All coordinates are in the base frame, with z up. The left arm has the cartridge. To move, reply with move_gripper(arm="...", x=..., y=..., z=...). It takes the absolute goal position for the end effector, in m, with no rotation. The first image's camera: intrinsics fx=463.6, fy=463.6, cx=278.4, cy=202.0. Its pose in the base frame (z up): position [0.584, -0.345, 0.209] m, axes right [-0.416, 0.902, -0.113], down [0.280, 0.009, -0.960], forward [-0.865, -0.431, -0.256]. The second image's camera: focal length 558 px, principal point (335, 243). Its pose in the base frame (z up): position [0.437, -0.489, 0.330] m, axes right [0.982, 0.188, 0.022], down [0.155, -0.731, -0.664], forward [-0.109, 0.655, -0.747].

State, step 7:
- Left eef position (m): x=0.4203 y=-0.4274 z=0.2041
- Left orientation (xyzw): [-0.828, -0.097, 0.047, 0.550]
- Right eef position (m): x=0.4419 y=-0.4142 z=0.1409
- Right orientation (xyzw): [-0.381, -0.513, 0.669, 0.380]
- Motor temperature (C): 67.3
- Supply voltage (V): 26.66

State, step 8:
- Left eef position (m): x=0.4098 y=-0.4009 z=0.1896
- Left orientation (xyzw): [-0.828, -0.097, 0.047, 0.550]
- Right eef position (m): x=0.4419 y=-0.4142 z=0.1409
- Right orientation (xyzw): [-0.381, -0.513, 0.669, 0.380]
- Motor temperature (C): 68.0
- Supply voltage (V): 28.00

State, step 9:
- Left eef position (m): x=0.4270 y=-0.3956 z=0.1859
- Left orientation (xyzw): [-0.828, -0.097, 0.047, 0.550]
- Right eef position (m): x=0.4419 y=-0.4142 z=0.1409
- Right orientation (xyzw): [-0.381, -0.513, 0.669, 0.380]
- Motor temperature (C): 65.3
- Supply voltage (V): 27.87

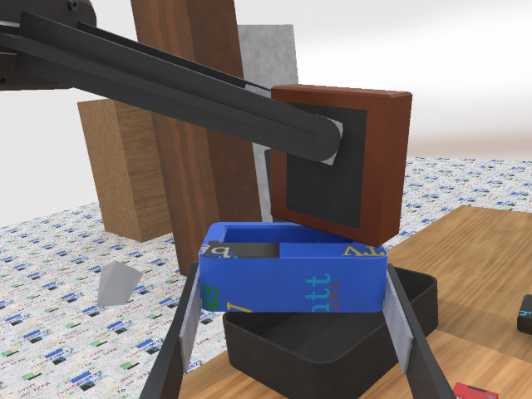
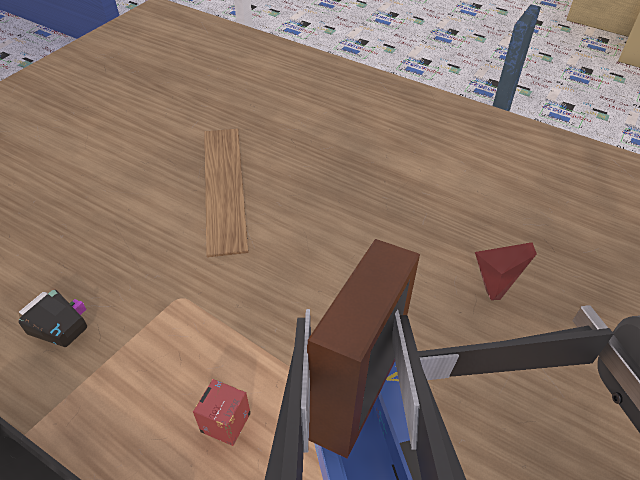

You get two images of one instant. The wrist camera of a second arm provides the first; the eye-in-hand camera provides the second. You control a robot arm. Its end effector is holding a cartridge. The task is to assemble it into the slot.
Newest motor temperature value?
65.3 C
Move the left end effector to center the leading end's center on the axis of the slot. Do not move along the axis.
move_gripper(arm="left", x=0.4325, y=-0.4092, z=0.1877)
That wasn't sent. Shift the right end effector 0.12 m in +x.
move_gripper(arm="right", x=0.5619, y=-0.4142, z=0.1409)
